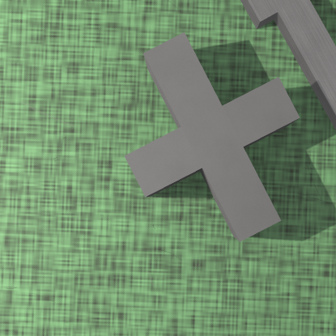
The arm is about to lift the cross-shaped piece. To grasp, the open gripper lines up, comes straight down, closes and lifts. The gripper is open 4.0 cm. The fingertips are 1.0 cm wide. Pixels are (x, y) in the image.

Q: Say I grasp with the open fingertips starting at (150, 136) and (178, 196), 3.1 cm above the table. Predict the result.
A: It's held firmly, and lifts cleanly.
